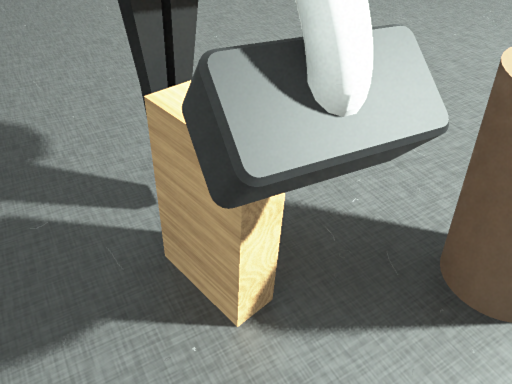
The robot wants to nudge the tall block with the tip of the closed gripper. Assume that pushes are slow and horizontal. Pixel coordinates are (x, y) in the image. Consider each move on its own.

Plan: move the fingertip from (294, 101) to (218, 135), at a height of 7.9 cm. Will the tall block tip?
Yes.

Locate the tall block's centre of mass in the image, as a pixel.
(215, 209)

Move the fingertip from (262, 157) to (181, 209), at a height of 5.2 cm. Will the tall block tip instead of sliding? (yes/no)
yes
